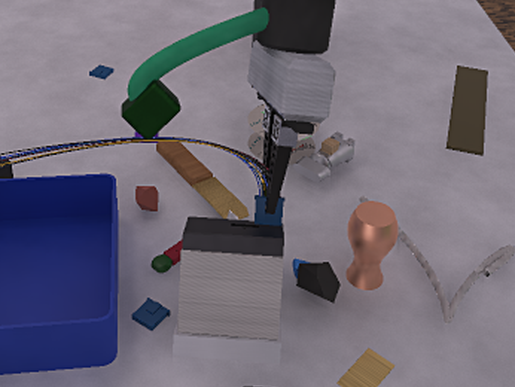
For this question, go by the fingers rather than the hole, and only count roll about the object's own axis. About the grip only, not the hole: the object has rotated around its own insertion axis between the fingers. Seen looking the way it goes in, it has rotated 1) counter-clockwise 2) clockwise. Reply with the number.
2
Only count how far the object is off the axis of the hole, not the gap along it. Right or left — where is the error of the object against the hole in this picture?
Right
